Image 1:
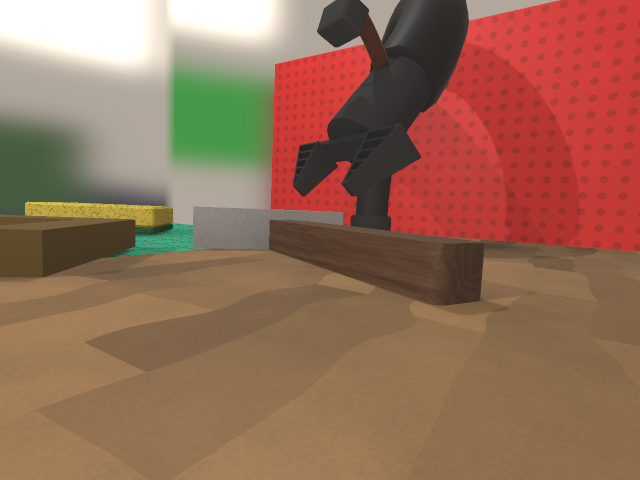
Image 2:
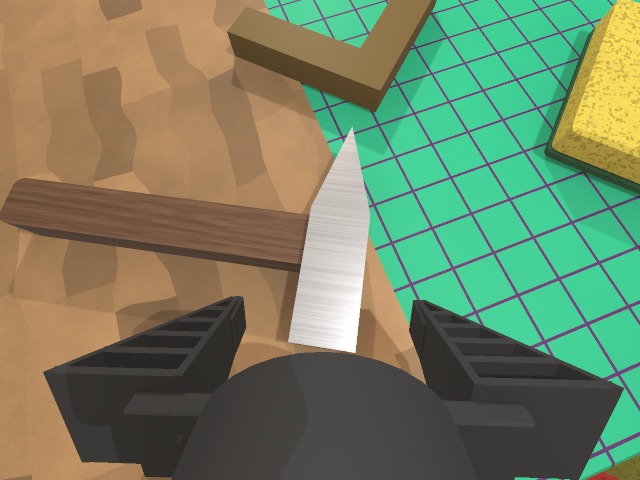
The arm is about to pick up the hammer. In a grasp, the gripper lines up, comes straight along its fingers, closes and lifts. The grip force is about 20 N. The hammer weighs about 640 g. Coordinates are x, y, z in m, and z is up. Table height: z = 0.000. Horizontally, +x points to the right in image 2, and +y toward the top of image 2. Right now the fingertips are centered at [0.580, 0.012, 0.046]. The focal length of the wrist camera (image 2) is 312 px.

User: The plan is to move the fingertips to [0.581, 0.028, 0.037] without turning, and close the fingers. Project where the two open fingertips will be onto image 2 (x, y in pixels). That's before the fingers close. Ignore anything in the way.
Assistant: [255, 275] and [403, 278]

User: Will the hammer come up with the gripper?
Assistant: No.

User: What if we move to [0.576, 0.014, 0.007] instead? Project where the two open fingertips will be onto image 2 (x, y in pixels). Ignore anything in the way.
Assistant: [255, 312] and [381, 315]

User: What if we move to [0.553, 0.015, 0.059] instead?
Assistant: [159, 299] and [340, 303]

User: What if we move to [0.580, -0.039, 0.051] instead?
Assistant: [229, 469] and [429, 476]
